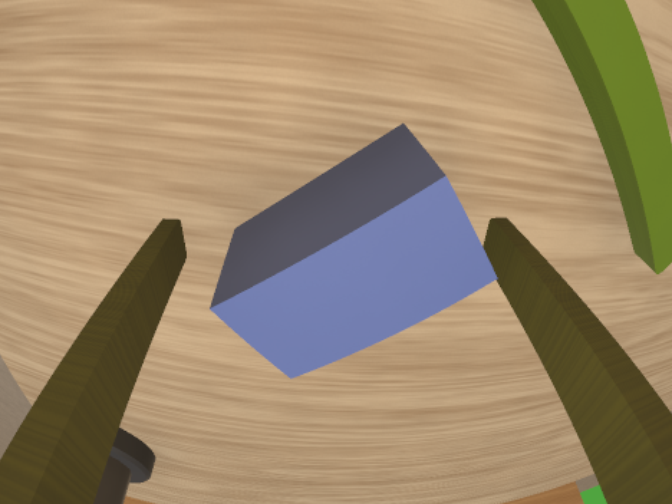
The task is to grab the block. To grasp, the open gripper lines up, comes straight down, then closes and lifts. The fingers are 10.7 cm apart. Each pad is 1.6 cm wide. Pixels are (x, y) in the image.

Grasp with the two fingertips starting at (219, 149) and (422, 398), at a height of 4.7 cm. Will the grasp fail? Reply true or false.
true
